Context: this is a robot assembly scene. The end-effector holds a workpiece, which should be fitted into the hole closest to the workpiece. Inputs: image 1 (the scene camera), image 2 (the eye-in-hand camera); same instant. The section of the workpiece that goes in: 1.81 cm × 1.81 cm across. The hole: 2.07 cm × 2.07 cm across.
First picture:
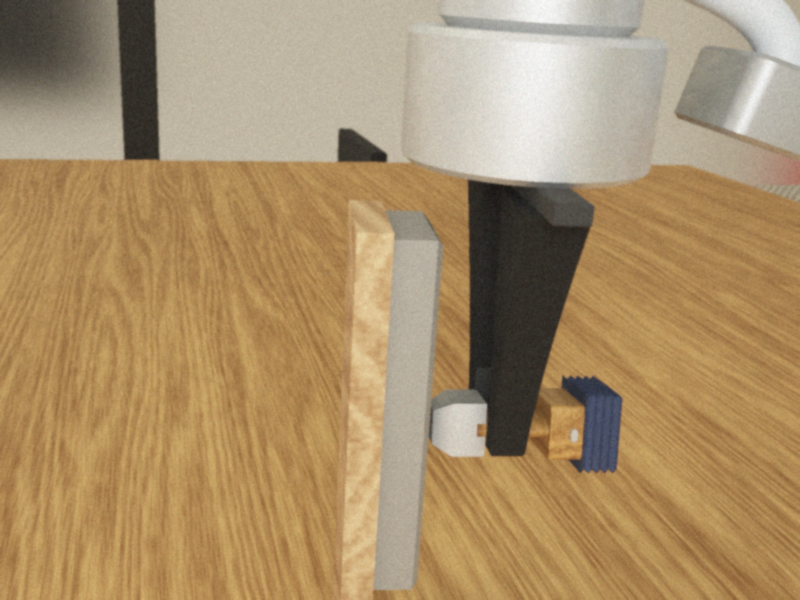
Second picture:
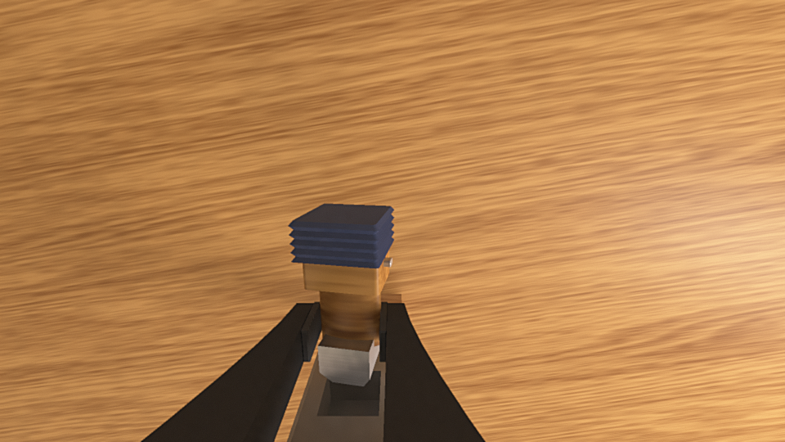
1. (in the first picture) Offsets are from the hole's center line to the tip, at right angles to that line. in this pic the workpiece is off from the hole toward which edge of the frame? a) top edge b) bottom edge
b
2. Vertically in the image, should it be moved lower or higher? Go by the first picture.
Higher
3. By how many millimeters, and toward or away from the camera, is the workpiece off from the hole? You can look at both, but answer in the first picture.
2.8 mm away from the camera.
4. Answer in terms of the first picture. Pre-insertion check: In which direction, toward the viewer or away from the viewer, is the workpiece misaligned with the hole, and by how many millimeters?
Away from the viewer, 2.8 mm
